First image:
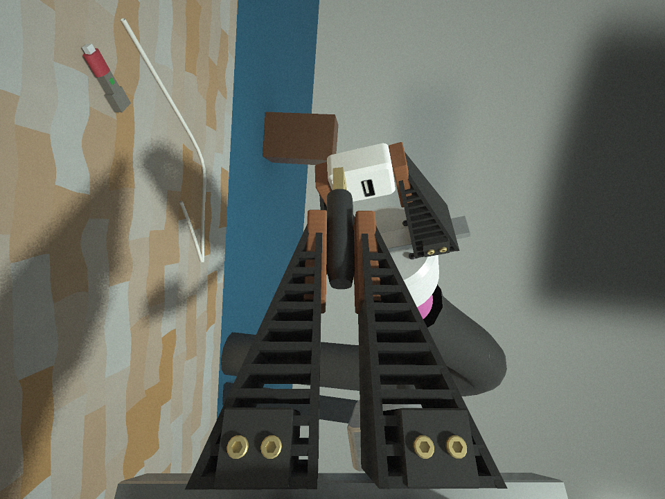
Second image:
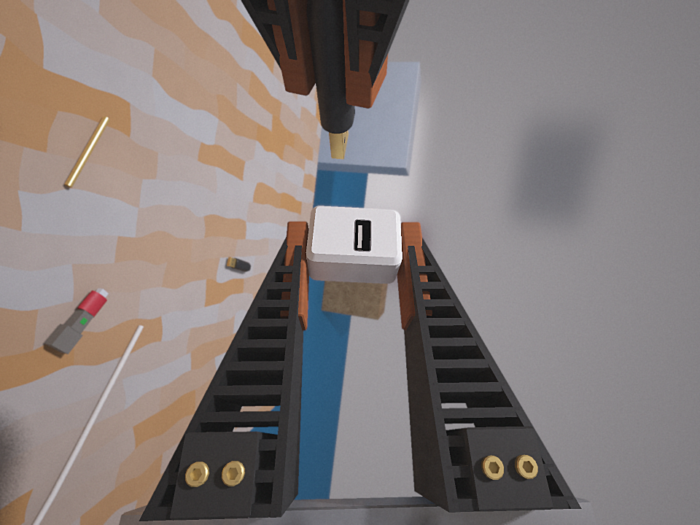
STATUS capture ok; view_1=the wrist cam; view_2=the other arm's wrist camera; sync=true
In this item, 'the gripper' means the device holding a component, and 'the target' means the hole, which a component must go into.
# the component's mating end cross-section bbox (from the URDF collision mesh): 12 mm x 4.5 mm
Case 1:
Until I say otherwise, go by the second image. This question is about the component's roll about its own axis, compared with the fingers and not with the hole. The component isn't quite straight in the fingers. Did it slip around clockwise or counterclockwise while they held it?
It slipped around counterclockwise, 11 degrees.
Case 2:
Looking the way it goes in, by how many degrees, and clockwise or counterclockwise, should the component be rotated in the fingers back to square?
It should be rotated 11° clockwise back to square.
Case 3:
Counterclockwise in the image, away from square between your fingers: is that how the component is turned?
Yes
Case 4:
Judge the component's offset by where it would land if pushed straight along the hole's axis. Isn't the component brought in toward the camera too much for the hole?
No
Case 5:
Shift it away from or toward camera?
Toward
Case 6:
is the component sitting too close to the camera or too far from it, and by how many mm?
too far from the camera, 28 mm
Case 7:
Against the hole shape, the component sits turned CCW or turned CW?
CW
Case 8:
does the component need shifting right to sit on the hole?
yes
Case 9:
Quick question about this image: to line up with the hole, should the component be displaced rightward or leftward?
It should be displaced rightward.
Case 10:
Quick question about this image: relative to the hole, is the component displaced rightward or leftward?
It's displaced leftward.
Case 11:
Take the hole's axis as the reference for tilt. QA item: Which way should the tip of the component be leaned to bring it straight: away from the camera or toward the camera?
The tip should be leaned 3° toward the camera.
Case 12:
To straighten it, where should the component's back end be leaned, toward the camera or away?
It should be leaned away from the camera.
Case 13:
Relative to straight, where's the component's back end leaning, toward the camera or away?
It's leaning toward the camera.
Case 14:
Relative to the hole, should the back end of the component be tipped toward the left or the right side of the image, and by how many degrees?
Toward the right side, 4 degrees
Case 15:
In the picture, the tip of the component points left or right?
right
